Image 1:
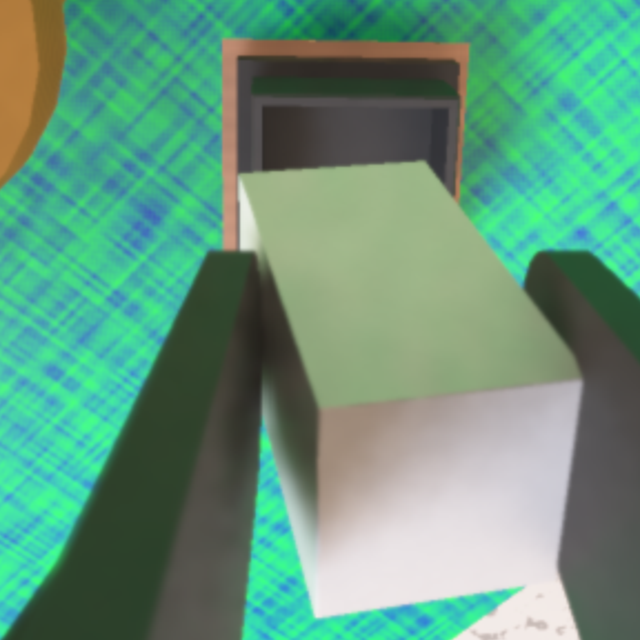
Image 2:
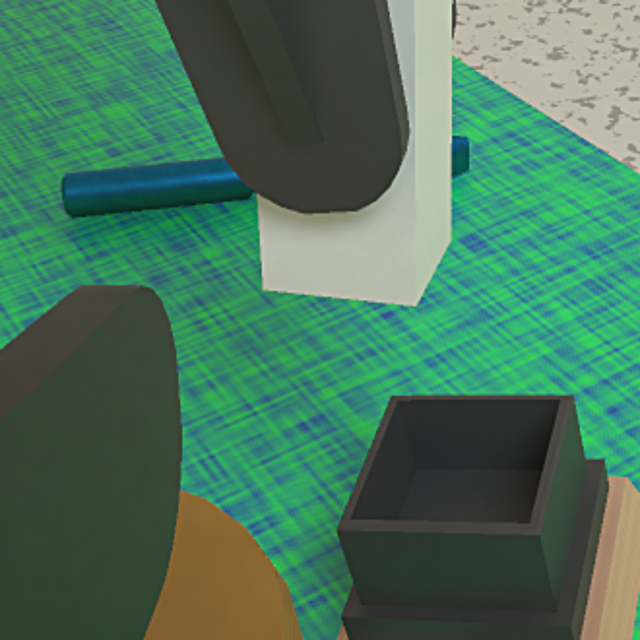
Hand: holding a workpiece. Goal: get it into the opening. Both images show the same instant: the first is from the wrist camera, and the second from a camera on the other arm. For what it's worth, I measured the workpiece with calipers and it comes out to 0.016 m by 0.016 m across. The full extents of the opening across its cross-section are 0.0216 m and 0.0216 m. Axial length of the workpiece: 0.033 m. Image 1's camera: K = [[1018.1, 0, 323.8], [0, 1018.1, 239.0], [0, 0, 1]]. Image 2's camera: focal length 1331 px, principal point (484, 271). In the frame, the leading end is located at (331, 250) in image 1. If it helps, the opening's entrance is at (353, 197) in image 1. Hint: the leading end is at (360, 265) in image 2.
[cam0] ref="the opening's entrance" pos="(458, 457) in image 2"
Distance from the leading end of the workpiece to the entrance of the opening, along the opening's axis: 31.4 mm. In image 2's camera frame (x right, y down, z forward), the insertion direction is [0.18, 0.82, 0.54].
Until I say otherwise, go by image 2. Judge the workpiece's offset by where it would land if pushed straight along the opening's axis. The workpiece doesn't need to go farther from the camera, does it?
Yes, it does.
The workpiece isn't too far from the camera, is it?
No, it isn't.
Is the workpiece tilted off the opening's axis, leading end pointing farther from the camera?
no
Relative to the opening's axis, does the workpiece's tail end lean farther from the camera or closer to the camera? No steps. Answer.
farther
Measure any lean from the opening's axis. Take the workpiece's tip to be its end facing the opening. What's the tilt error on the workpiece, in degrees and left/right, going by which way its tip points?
12° left
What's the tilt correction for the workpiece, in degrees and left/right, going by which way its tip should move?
12° right
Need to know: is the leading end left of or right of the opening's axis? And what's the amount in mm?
left, 5.1 mm
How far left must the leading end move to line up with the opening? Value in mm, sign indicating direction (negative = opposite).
-5.1
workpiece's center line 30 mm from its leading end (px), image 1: (434, 473)
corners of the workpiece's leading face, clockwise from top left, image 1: (238, 173), (424, 160), (413, 320), (242, 336)
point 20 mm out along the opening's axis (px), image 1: (369, 249)
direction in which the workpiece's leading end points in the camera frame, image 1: [-0.21, -0.45, 0.87]
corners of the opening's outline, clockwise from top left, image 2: (397, 400), (560, 399), (529, 523), (349, 519)
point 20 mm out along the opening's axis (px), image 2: (425, 324)
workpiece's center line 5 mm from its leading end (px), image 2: (359, 221)
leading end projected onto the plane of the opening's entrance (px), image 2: (421, 483)
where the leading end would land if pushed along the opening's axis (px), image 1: (315, 167)
